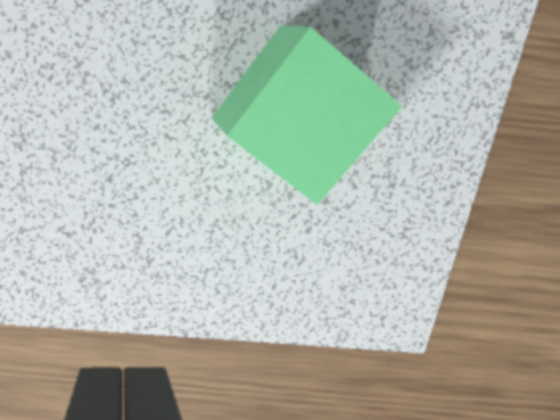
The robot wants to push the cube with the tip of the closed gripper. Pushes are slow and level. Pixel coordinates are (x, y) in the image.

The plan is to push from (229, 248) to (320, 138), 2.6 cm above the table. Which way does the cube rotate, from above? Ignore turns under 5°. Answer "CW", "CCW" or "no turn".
CCW
